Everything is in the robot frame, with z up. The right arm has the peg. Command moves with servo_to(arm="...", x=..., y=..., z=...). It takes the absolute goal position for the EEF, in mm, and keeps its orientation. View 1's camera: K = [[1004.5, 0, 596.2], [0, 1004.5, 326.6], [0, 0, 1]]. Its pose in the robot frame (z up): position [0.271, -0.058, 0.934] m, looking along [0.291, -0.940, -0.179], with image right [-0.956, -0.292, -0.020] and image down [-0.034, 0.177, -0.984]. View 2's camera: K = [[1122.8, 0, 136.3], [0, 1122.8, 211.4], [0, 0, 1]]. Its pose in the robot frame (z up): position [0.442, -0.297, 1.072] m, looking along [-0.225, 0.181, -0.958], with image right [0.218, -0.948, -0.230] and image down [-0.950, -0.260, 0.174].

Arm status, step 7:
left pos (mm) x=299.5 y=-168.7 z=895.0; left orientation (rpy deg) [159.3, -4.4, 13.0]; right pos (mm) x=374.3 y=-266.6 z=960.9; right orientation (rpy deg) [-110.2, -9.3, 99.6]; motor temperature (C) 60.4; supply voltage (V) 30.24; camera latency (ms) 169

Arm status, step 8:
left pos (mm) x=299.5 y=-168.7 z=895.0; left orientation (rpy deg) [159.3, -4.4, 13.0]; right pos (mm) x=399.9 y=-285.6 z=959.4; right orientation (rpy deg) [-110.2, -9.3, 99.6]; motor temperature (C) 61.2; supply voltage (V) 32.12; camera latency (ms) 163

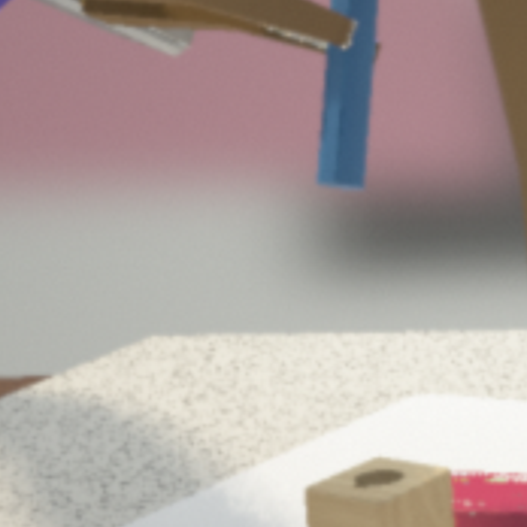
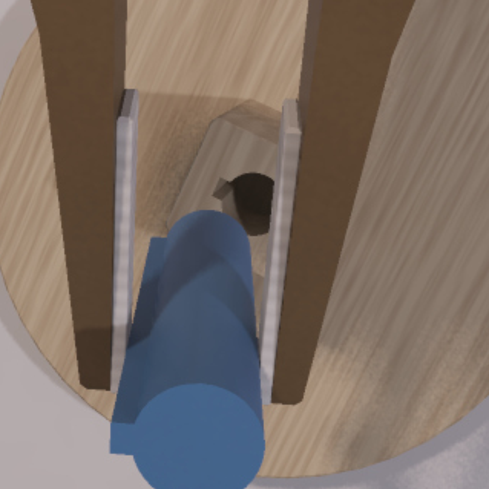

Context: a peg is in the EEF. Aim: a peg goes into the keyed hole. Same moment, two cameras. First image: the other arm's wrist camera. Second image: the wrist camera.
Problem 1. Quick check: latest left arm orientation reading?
[159.3, -4.4, 13.0]
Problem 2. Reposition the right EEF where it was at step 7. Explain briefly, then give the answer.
Now at x=399.9 y=-285.6 z=959.4
Move by x=-25.6 y=19.0 z=1.5
x: 399.9 - 25.6 = 374.3
y: -285.6 + 19.0 = -266.6
z: 959.4 + 1.5 = 960.9
=> servo_to(arm="right", x=374.3, y=-266.6, z=960.9)
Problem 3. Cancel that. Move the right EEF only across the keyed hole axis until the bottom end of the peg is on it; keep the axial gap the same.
servo_to(arm="right", x=393.0, y=-283.7, z=959.4)
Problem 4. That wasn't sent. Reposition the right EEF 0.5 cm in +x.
servo_to(arm="right", x=404.9, y=-285.6, z=959.4)
